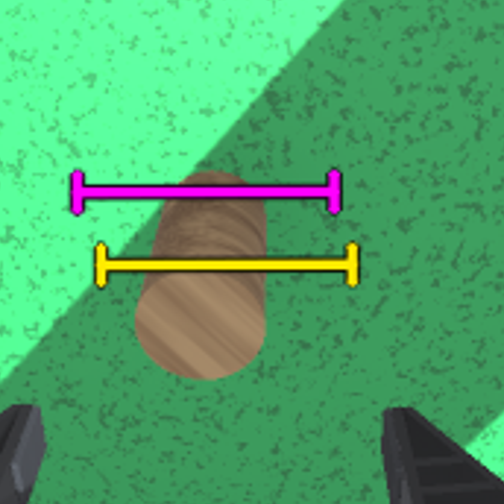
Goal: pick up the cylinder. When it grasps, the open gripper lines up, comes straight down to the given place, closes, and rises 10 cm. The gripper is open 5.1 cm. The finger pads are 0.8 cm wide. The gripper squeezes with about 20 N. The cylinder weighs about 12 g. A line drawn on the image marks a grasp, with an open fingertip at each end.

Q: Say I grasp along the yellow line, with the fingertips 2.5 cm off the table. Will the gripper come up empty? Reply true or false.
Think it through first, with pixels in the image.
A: Open fingertips: (101, 265) and (352, 264)
Way in: clear.
The fingers overlap it by 2.2 cm from their tips.
Width at the pads: 2.3 cm
Once gripped, the pads press on it head-on.
Weight: about 12 g
Center of mass: (207, 266), 0.1 cm horizontally from the middle of where it's gripped
The pads can hold that.
Answer: false
